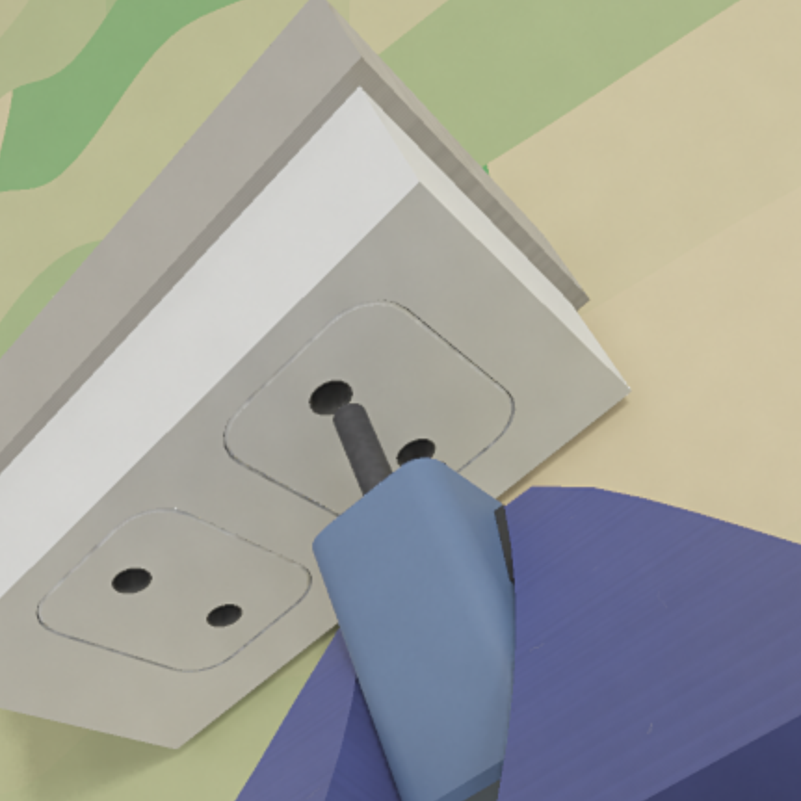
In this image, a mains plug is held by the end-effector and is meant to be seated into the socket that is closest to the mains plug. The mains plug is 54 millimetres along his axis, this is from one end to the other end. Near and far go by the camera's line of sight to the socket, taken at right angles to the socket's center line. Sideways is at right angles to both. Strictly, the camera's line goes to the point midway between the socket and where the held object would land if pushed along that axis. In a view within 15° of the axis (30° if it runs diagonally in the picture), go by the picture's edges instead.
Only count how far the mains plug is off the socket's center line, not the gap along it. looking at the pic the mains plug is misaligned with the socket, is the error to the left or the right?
to the right
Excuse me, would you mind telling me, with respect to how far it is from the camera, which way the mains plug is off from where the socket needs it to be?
Too near the camera
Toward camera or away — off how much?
1 mm toward the camera.
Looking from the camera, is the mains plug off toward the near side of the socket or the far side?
Near side
